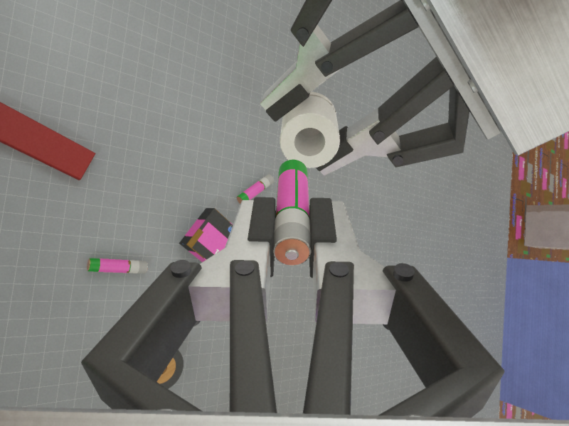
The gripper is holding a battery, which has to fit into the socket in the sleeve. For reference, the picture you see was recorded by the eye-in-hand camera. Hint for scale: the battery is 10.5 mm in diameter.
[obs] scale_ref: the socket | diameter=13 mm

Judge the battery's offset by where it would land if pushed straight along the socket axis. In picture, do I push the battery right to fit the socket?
Yes

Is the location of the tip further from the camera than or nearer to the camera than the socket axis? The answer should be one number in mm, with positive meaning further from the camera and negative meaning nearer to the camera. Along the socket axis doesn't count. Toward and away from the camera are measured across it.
-0.2

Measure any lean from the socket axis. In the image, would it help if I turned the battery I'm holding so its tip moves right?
Yes

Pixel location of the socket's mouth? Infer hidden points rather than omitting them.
(309, 142)

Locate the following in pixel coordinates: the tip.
(293, 171)

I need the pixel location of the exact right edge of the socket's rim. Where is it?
(325, 142)

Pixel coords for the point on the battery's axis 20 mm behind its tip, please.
(292, 202)

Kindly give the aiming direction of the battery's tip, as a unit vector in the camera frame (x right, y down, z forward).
[0.02, -0.59, 0.81]

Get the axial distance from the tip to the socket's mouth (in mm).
25.1 mm

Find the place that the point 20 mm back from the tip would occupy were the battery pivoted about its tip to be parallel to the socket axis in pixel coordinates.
(290, 202)

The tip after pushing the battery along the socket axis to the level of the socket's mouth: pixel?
(294, 141)
